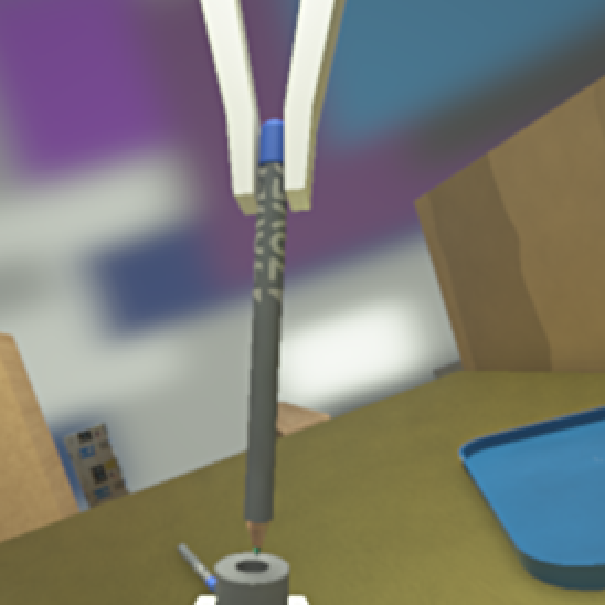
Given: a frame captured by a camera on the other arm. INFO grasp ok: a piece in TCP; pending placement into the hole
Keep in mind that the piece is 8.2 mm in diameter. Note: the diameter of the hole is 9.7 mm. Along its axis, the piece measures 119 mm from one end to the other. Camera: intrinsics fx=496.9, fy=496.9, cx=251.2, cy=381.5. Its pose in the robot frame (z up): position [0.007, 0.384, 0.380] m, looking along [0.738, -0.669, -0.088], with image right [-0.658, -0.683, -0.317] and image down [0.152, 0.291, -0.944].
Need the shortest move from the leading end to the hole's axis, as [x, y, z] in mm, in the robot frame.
[0.1, 1.6, 0.5]

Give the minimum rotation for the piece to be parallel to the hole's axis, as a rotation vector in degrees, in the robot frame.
[-1, 2, 0]

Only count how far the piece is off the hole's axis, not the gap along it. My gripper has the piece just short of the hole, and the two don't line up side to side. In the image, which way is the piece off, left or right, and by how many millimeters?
Right, 1.3 mm

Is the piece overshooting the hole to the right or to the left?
right

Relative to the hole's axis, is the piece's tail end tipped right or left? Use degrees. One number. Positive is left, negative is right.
-2

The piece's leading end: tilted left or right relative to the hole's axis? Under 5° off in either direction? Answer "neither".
neither

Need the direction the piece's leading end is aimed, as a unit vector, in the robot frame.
[0.20, 0.30, -0.93]

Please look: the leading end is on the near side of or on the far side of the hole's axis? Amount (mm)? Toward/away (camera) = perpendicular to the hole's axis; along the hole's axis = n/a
Far side, 1.0 mm

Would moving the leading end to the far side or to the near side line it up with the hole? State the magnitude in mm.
Near side, 1.0 mm

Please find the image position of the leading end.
(256, 555)

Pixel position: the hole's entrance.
(252, 566)

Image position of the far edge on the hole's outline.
(252, 559)

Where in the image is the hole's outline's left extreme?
(234, 566)

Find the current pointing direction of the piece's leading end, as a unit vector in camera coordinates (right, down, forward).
[-0.04, 1.00, 0.02]

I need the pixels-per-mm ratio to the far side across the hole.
1.4

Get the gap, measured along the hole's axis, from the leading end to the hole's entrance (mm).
2.6 mm

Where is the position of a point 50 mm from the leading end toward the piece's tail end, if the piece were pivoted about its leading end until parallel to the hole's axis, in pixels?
(258, 376)

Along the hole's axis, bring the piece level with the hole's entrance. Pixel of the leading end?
(256, 564)

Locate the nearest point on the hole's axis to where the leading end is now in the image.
(252, 556)
